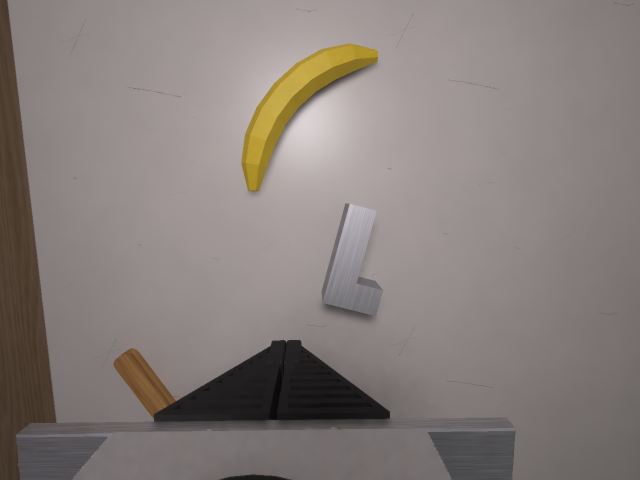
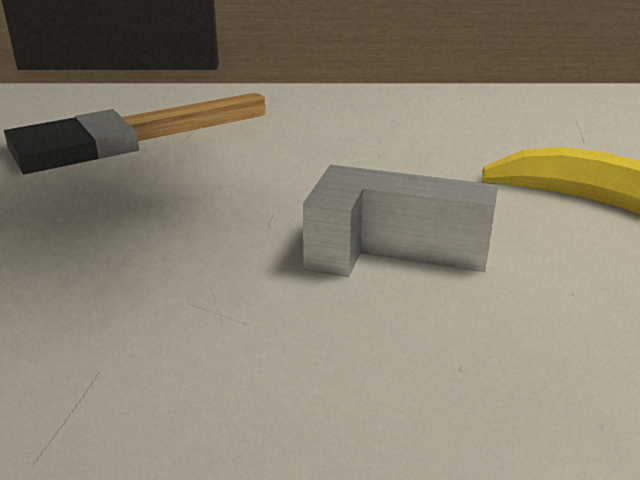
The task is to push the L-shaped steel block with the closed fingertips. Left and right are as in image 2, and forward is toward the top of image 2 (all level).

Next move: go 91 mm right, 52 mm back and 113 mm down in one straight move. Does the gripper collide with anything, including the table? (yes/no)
no
